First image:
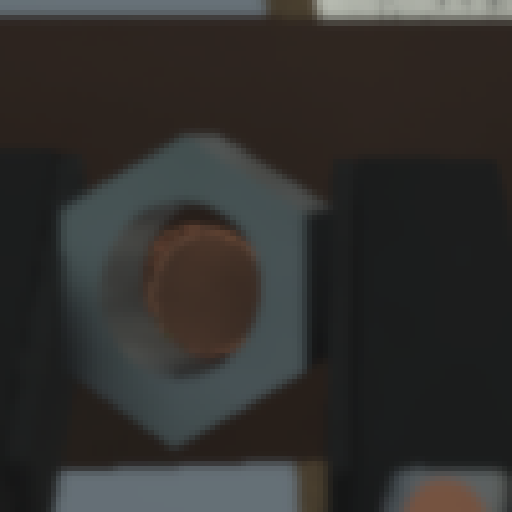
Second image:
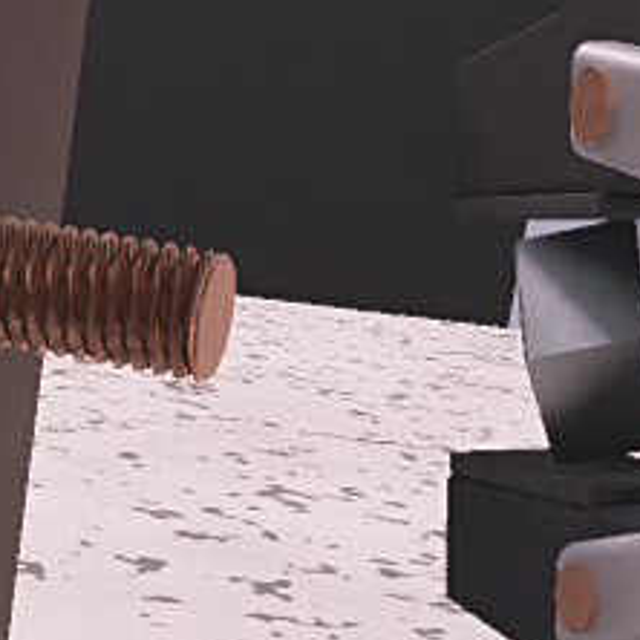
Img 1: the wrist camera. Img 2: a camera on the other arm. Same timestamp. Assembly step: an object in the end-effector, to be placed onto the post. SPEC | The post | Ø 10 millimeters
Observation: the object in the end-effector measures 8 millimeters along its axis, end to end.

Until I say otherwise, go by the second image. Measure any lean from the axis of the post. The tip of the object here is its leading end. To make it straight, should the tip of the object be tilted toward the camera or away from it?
The tip should be tilted 3° toward the camera.

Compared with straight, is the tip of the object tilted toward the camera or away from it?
The tip is tilted 3° away from the camera.

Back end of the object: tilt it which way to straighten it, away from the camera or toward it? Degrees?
Away from the camera, 3°

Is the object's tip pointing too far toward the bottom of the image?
Yes

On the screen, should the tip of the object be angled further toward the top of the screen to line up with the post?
Yes

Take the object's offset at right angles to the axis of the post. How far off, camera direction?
2.2 mm too far from the camera.

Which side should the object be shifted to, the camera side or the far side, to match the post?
The camera side, 2.2 mm.

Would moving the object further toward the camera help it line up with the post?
Yes

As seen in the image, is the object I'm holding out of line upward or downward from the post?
upward
